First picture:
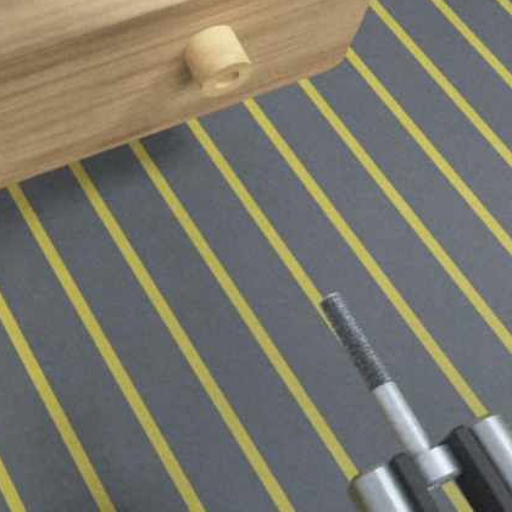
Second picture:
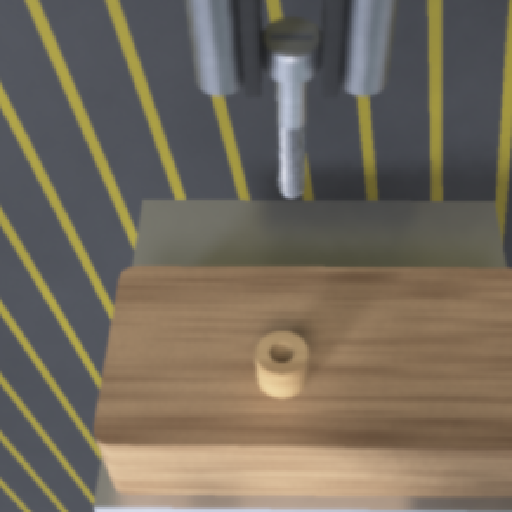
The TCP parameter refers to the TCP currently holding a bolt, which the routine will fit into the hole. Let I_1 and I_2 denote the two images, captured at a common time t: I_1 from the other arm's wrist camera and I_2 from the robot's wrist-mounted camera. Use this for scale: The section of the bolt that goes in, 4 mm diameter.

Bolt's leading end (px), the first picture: [329, 299]
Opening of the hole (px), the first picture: [227, 79]
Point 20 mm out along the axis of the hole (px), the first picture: [278, 173]
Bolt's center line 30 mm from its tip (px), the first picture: [439, 483]
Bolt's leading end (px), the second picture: [291, 187]
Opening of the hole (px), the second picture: [281, 352]
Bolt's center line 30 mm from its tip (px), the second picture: [291, 37]
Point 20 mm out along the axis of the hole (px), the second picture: [280, 286]
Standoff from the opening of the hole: 42.1 mm
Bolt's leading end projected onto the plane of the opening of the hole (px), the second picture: [292, 346]
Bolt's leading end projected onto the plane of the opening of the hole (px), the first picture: [216, 87]

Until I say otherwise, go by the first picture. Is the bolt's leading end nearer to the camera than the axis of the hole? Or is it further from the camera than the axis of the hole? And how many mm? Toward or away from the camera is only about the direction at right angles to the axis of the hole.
Further, 0.6 mm

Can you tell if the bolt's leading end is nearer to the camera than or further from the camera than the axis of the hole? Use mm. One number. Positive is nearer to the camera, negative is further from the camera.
-0.6

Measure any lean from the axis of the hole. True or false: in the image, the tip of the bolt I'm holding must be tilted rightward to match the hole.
True

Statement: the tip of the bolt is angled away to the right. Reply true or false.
false

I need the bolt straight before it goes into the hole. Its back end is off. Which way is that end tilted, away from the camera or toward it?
Toward the camera.

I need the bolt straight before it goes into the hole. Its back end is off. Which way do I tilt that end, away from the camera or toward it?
Away from the camera.

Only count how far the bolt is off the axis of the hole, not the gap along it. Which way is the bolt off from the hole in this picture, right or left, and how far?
Left, 2.4 mm
